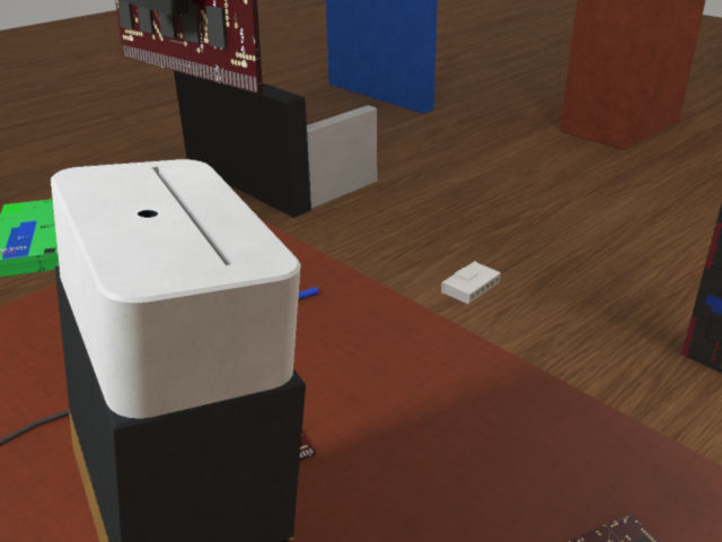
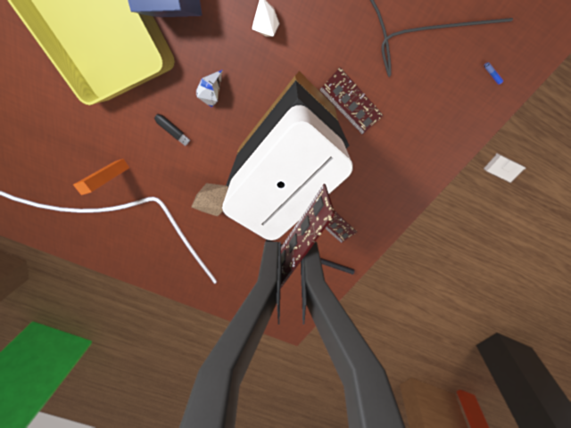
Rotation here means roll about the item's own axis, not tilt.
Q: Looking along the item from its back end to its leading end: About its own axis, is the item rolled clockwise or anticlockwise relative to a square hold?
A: Clockwise
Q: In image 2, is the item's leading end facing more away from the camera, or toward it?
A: Away
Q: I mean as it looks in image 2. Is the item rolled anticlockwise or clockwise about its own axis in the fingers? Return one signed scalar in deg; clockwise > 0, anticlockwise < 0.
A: 28
